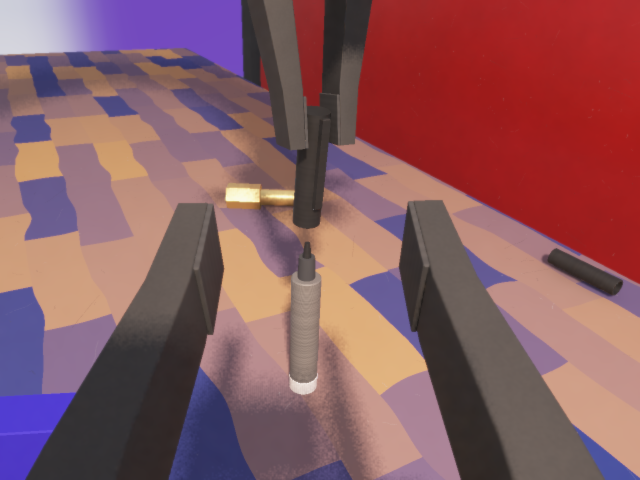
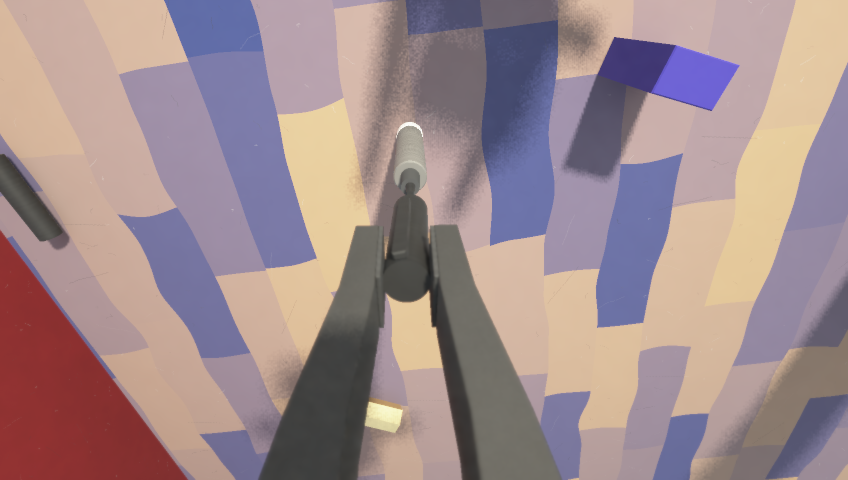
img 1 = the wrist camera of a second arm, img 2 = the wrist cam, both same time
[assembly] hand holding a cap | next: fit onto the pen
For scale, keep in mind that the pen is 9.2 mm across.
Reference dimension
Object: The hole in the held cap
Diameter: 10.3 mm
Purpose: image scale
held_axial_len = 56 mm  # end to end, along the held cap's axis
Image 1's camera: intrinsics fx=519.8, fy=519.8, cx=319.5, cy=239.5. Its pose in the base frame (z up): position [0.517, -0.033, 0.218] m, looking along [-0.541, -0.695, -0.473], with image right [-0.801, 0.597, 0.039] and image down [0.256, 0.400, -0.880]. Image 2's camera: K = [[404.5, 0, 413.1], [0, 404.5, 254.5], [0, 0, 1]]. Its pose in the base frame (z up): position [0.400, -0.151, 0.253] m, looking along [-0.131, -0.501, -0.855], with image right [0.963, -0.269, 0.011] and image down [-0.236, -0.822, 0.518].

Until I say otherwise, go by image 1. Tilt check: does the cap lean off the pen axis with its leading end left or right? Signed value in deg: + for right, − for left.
-3

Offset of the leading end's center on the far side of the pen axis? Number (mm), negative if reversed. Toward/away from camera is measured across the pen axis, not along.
+2.5

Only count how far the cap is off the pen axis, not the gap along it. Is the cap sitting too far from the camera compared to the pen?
Yes

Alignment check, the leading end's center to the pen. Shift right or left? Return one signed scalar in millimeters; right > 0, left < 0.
+0.9

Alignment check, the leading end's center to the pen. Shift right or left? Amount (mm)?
right, 0.9 mm

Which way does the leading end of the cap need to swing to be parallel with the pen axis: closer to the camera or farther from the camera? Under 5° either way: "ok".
ok

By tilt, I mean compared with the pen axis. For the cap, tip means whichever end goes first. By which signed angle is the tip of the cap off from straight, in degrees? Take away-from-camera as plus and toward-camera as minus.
+3°

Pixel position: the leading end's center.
(306, 222)

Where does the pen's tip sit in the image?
(307, 242)

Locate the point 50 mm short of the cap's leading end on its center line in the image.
(314, 123)

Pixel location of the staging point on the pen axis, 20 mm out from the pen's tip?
(308, 206)

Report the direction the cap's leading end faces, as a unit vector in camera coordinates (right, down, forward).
[-0.09, 0.85, 0.52]

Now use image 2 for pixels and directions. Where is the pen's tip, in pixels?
(410, 194)

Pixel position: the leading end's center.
(410, 210)

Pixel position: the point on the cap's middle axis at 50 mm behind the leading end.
(406, 271)

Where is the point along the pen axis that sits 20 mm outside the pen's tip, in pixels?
(410, 214)

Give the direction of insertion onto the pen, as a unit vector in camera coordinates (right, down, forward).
[-0.01, -0.52, 0.86]

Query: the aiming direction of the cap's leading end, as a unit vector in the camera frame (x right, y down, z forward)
[0.01, -0.46, 0.89]

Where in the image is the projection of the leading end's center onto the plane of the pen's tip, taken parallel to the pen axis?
(410, 200)

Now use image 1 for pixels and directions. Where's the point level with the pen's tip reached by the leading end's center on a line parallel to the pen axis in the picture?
(305, 240)

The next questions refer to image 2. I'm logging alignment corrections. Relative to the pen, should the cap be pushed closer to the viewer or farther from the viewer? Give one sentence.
It should be pushed closer to the viewer.
